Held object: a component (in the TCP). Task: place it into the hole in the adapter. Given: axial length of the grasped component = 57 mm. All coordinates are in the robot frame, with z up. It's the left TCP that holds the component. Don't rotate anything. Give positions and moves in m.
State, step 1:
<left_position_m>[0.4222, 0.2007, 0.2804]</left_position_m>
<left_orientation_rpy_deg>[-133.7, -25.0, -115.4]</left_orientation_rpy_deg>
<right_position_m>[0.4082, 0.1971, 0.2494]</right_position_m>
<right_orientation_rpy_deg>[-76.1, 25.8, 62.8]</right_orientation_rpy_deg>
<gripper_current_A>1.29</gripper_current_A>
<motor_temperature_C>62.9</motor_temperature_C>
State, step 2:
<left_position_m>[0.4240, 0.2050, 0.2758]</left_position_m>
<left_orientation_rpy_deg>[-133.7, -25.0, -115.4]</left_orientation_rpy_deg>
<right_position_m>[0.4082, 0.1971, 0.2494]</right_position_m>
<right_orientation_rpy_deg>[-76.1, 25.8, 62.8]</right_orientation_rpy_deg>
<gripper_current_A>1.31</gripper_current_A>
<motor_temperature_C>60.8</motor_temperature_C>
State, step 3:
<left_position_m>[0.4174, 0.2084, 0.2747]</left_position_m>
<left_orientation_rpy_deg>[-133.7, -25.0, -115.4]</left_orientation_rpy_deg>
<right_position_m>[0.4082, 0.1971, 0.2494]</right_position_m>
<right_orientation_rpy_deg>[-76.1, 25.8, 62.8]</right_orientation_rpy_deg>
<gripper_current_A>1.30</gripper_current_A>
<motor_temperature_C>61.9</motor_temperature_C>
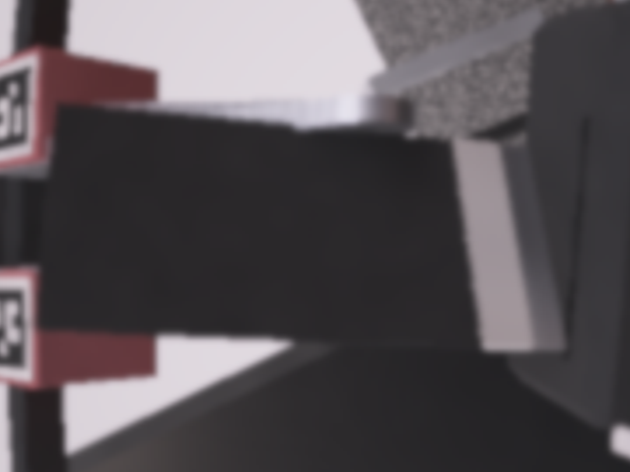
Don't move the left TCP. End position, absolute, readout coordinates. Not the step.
[0.4174, 0.2084, 0.2747]
